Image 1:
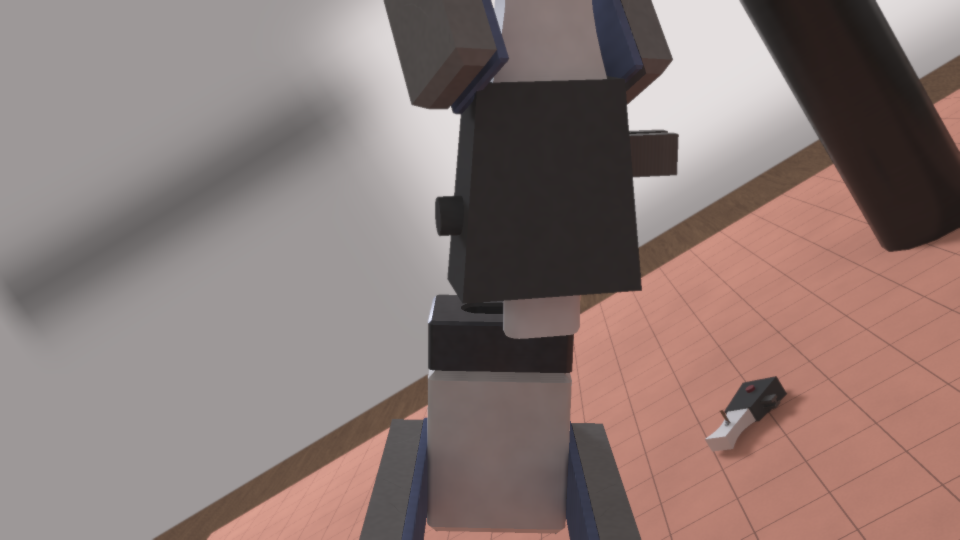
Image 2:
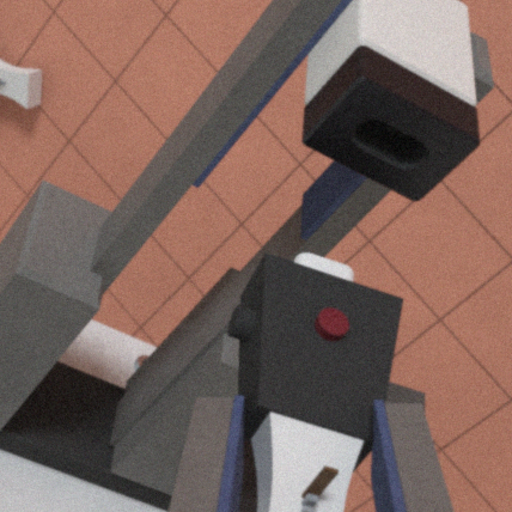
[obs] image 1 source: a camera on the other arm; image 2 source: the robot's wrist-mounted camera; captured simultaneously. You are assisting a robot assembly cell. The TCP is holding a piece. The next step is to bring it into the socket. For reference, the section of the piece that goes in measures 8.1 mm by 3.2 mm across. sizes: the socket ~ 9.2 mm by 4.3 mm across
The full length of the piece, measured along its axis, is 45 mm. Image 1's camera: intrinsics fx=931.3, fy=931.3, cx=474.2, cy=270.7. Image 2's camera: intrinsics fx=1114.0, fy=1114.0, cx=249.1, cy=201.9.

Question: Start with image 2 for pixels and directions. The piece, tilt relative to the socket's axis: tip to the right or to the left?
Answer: right
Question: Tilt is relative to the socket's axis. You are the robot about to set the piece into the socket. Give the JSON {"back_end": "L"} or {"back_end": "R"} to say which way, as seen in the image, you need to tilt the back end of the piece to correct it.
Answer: {"back_end": "R"}
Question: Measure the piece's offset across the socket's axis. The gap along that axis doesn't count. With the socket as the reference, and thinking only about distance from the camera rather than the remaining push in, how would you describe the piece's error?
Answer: Further from the camera than the target
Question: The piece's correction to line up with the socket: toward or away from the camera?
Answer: Toward
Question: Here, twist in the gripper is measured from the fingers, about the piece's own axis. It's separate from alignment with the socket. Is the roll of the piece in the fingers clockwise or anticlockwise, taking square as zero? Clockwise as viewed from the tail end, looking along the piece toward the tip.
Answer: clockwise
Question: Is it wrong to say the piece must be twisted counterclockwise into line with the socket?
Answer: Yes
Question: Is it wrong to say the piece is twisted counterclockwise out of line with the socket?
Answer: No
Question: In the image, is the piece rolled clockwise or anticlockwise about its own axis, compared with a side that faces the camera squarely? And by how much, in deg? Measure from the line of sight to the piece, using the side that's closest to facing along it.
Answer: clockwise, 18.7°
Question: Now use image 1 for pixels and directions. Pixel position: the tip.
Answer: (541, 332)
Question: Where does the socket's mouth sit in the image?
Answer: (500, 308)
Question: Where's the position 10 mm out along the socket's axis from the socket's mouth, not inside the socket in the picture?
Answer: (502, 230)
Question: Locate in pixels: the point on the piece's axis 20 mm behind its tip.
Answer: (542, 140)
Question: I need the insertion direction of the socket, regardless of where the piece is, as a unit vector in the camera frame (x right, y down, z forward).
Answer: [-0.02, 0.97, 0.24]
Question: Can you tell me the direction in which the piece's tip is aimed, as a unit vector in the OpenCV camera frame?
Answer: [0.02, 0.97, 0.26]
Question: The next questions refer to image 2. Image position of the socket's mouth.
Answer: (390, 144)
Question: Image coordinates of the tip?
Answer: (324, 266)
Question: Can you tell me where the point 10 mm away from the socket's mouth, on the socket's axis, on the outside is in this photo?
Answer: (391, 205)
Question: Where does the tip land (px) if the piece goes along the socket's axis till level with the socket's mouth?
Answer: (324, 248)
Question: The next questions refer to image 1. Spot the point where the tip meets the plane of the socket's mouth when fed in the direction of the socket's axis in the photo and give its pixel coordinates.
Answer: (540, 360)
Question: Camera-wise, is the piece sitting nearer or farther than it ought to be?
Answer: nearer
